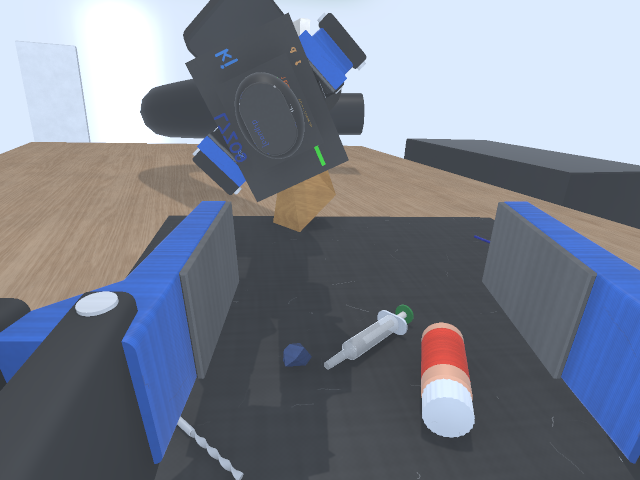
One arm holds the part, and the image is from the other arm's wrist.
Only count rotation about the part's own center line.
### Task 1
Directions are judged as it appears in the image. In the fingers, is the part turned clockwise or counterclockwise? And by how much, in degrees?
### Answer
Clockwise, 20 degrees
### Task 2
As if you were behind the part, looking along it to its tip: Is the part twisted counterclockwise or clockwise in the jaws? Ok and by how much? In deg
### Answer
Counterclockwise, 20 degrees
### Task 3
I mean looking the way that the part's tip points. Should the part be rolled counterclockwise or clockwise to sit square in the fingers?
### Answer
Clockwise
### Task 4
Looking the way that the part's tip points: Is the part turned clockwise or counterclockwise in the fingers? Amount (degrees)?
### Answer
Counterclockwise, 20 degrees
